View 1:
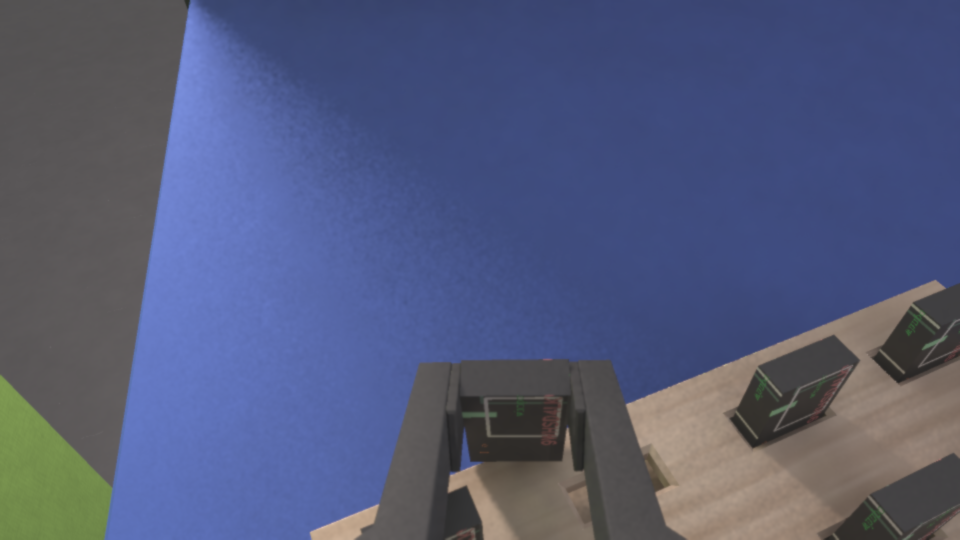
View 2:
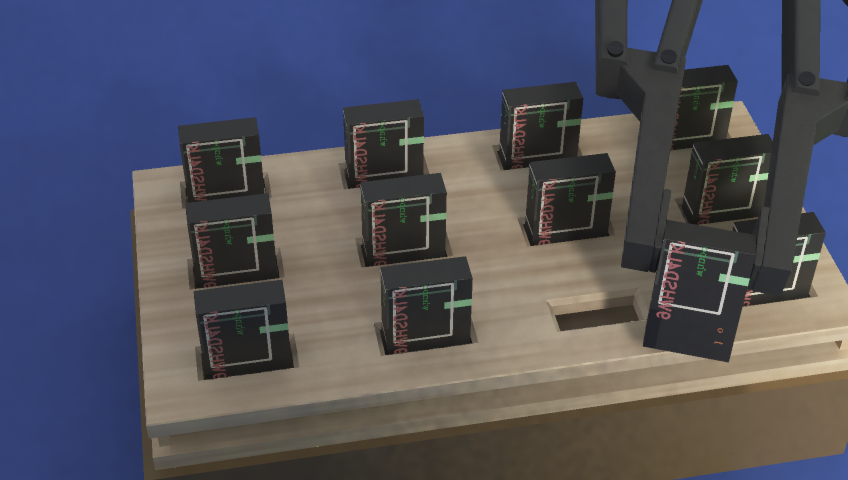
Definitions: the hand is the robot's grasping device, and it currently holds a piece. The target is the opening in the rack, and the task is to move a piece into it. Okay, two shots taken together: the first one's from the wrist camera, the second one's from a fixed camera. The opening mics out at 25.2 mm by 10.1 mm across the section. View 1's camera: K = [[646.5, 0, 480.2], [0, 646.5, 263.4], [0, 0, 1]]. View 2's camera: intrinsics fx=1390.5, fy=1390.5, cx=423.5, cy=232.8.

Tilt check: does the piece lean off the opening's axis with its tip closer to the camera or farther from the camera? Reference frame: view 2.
closer
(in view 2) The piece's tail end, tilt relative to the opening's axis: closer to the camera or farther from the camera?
farther
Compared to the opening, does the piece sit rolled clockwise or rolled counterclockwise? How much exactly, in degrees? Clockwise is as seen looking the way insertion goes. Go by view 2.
24° clockwise
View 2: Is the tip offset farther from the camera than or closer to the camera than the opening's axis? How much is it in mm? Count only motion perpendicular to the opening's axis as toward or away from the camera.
9.6 mm closer
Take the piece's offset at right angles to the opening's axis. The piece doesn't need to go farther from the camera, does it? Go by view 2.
Yes, it does.
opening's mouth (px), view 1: (618, 484)
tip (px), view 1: (515, 445)
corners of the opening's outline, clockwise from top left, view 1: (565, 485), (649, 449), (671, 483), (584, 521)
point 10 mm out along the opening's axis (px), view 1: (623, 466)
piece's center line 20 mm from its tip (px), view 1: (515, 413)
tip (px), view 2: (686, 344)
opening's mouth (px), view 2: (598, 309)
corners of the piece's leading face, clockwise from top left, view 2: (645, 326), (730, 342), (728, 362), (642, 346)
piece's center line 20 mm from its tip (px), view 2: (698, 290)
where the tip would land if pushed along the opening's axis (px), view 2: (685, 349)
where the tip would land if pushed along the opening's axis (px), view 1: (515, 449)
